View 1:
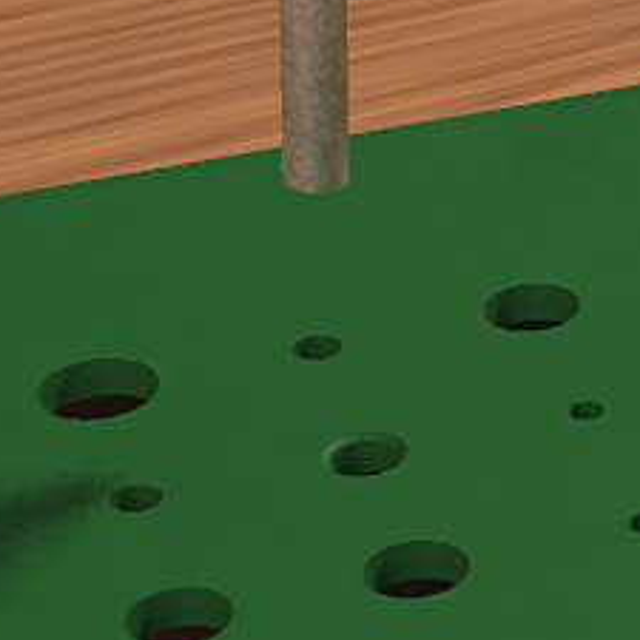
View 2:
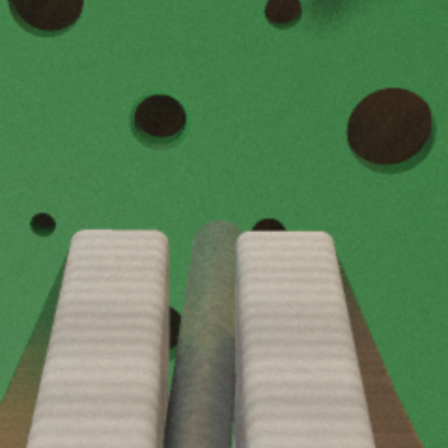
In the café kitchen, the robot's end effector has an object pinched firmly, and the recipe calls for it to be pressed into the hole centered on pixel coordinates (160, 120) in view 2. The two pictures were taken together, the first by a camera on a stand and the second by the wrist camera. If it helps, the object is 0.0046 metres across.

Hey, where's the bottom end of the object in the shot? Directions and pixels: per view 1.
[315, 178]
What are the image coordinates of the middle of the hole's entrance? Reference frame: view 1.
[364, 454]
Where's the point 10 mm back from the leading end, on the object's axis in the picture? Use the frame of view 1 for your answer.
[313, 48]
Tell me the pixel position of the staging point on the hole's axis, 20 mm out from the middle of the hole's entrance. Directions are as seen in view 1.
[336, 205]
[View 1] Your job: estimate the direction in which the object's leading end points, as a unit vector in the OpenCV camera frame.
[-0.07, 0.88, 0.47]
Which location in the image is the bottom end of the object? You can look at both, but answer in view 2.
[219, 244]
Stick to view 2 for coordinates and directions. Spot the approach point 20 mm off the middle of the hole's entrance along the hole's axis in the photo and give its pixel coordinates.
[153, 181]
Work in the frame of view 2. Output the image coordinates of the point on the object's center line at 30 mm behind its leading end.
[198, 425]
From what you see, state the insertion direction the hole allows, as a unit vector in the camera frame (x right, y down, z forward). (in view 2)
[0.01, -0.31, 0.95]
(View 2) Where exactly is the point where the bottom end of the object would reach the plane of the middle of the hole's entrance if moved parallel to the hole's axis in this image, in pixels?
[218, 183]
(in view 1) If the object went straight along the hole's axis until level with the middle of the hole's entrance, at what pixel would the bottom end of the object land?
[341, 395]
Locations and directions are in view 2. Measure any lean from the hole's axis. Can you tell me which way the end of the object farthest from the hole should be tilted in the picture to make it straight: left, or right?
Right
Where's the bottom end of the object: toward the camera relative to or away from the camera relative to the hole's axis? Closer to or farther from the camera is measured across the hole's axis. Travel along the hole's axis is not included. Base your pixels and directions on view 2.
away
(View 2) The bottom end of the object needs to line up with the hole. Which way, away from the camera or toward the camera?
toward
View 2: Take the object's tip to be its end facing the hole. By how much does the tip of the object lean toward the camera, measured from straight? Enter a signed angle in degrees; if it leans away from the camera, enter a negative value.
4.8°
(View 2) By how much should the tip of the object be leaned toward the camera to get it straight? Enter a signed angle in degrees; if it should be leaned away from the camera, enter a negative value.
-4.8°
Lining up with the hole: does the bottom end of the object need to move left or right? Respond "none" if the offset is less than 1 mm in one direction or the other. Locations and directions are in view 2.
left
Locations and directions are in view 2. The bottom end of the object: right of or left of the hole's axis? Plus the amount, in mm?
right, 6.0 mm
